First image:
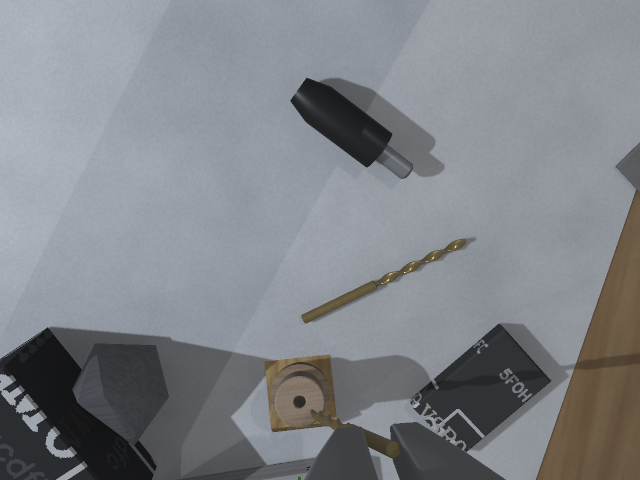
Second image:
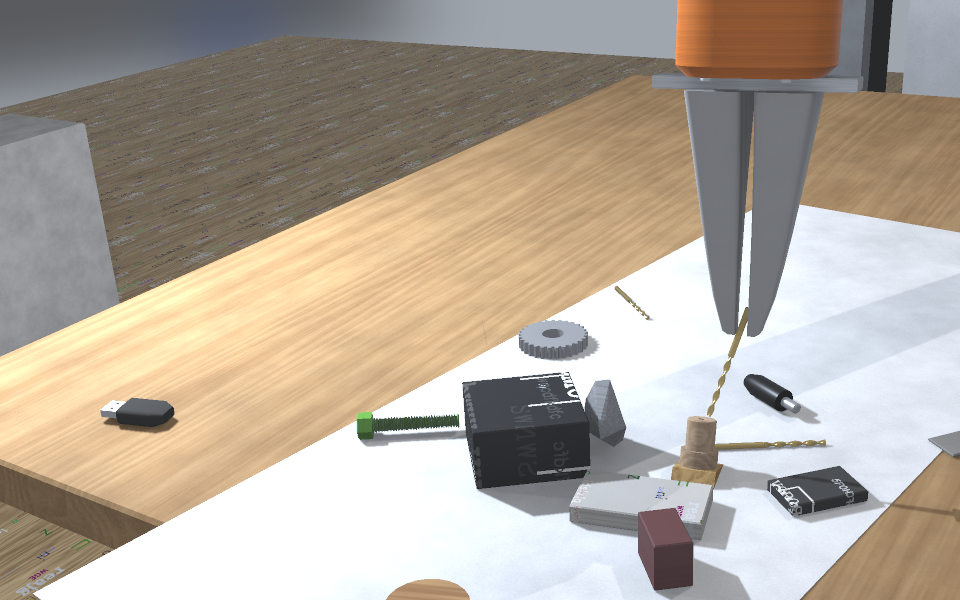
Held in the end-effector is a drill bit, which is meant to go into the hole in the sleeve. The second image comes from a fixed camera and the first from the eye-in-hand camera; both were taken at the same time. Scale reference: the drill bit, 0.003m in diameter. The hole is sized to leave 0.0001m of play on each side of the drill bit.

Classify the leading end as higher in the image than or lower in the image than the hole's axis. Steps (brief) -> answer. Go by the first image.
Leading end at (314, 413), hole at (299, 401)
Gap along the axis ≈ 2.6 mm
Pushed straight in, it lands at (314, 412)
Its miss has a component of 10.4 px toward the bottom of the picture
Scale that way ≈ 3.7 px/mm
Offset = 10.4 / 3.7 = 2.8 mm
Answer: Lower
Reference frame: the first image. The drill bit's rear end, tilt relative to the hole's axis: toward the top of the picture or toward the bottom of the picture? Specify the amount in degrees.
2° up
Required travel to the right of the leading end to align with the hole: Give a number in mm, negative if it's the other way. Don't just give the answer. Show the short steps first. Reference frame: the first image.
Leading end at (314, 413), hole at (299, 401)
Gap along the axis ≈ 2.6 mm
Pushed straight in, it lands at (314, 412)
Its miss has a component of 14.1 px to the right
Scale that way ≈ 3.61 px/mm
Offset = 14.1 / 3.61 = 3.9 mm
Answer: -3.9
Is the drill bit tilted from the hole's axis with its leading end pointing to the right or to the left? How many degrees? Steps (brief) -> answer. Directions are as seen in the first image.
Leading end at (314, 413)
50 mm back along its center line: (383, 445)
If it were straight, that would be at (317, 456)
The difference has a component of 66.2 px to the right
At about 5.14 px/mm, that's 66.2 / 5.14 = 12.9 mm
Its rear end leans asin(12.9 / 50) = 15° that way, so its leading end points to the left
Answer: 15° left
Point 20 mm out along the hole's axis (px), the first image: (299, 413)
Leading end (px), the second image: (708, 415)
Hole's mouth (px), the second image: (702, 419)
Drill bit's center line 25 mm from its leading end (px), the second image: (726, 367)
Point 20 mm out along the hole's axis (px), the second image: (705, 378)
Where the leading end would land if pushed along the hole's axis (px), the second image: (708, 421)
